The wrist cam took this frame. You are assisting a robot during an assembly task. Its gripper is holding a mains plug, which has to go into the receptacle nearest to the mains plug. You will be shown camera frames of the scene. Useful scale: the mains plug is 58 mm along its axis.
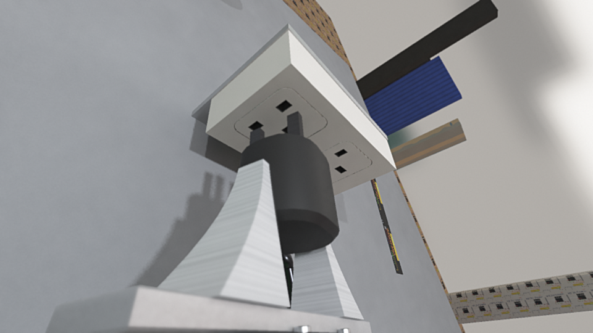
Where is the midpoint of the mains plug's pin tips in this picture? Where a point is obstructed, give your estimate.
(284, 134)
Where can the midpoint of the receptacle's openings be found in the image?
(281, 125)
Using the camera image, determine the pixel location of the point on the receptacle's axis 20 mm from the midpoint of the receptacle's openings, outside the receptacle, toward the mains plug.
(282, 152)
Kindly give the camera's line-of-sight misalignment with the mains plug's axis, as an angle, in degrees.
48°
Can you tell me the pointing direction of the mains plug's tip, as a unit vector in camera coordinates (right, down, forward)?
[-0.07, -0.83, 0.56]
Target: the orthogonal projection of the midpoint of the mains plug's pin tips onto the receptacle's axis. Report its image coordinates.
(281, 141)
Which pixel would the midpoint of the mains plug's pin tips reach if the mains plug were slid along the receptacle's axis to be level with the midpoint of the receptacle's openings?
(284, 118)
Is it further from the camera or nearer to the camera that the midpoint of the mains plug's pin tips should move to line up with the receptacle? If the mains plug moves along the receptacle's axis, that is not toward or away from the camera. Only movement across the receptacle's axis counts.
Further
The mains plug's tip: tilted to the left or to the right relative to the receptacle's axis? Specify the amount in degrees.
0°
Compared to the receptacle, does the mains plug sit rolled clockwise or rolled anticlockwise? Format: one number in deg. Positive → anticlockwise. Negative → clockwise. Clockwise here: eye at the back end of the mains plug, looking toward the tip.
-12
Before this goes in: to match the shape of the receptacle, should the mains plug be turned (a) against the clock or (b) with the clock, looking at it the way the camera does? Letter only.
a
